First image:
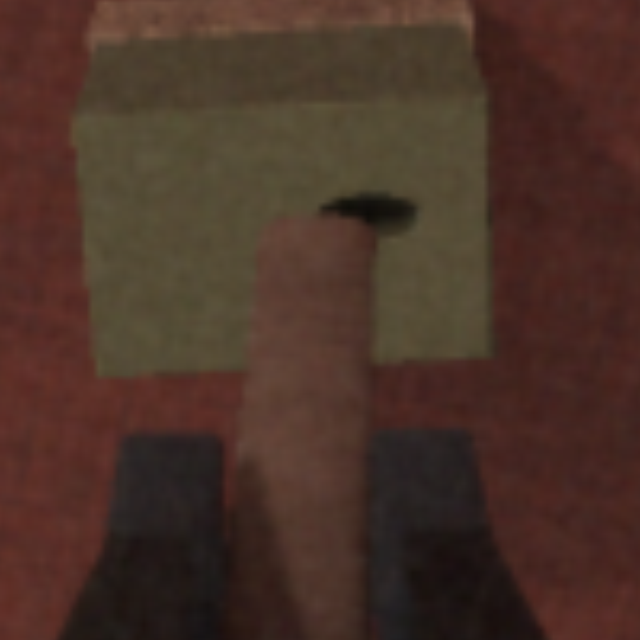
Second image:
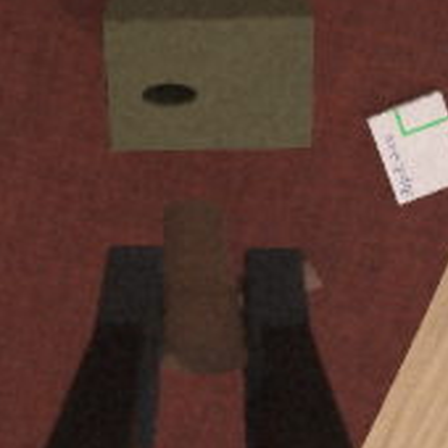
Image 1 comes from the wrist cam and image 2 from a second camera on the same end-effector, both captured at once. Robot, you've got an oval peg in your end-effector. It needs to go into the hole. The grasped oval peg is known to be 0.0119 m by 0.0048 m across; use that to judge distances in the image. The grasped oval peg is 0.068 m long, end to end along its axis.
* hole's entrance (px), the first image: [368, 219]
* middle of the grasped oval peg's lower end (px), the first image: [317, 235]
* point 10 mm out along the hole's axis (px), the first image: [371, 246]
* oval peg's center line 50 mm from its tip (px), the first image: [301, 531]
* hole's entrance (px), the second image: [168, 95]
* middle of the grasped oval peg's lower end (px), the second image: [192, 209]
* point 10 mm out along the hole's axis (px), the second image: [166, 112]
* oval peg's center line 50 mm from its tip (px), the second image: [201, 307]
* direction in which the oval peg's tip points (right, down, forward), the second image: [0.02, -0.25, 0.97]
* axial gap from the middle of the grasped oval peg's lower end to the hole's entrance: 36.8 mm
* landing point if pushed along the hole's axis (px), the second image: [195, 135]
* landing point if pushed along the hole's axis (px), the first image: [312, 136]

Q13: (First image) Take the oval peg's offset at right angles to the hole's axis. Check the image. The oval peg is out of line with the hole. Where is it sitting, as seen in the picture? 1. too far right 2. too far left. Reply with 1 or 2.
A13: 2

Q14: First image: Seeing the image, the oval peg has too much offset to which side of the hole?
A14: The left

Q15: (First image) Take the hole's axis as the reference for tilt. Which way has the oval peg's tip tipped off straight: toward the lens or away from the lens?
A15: Toward the lens, by 11°.

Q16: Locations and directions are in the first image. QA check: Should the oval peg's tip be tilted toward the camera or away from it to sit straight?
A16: The tip should be tilted 11° away from the camera.

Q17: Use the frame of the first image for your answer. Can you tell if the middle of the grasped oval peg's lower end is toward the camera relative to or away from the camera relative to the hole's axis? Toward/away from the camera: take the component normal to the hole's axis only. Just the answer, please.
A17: toward

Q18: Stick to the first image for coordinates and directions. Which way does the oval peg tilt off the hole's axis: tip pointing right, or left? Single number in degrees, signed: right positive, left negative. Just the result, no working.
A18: 3
